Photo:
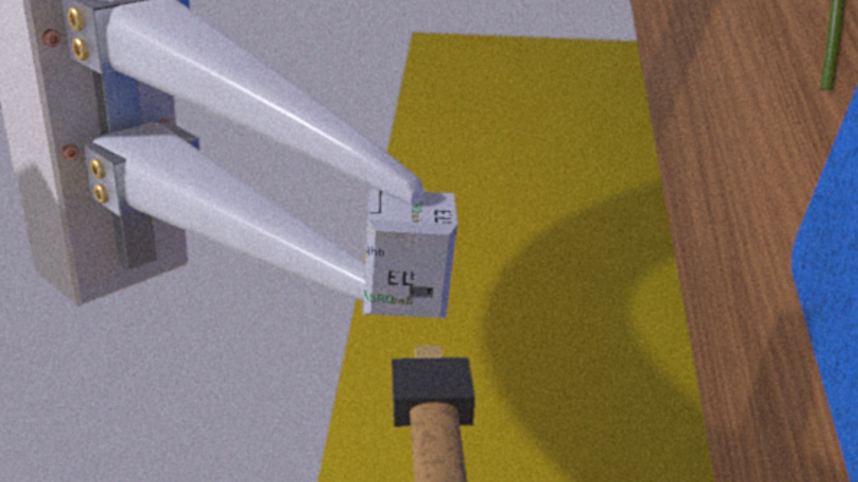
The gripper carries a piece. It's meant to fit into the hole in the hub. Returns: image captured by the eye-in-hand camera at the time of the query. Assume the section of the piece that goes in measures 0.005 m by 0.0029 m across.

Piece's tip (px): (427,351)
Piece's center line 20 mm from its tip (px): (434,413)
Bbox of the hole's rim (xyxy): [408, 285, 433, 299]
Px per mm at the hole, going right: 4.5
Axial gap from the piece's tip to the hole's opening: 24.0 mm
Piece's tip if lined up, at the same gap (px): (424,357)
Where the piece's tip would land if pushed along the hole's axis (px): (424,287)
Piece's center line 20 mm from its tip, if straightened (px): (431,416)
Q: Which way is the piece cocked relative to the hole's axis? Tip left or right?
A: Left
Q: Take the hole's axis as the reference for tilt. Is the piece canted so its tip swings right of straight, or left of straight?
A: Left
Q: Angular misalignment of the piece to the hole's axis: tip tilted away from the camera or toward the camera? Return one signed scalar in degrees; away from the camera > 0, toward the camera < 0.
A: 2
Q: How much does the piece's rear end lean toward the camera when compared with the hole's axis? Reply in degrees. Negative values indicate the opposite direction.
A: 2
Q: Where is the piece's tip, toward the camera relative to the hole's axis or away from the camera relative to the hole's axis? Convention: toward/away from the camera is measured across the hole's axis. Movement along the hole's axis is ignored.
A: Toward
